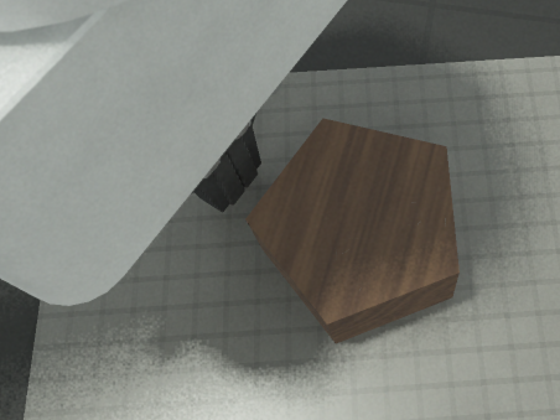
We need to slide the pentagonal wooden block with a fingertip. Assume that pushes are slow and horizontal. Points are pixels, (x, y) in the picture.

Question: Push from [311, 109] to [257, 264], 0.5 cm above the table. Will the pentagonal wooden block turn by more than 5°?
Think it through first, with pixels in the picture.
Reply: In the picture, it goes mostly down.
The center of mass is at [362, 228]. Projected to the push's height, it's at [363, 238].
The push's line passes left of the center of mass.
Pushing down, left of the center of mass, turns it counterclockwise.
Answer: Yes
